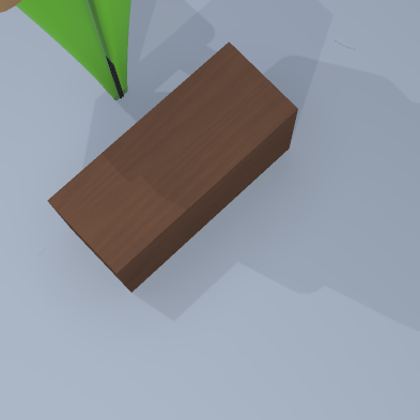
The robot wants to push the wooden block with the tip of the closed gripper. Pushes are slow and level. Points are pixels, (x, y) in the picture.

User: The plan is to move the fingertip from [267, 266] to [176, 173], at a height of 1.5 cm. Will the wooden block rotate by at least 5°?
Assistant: No
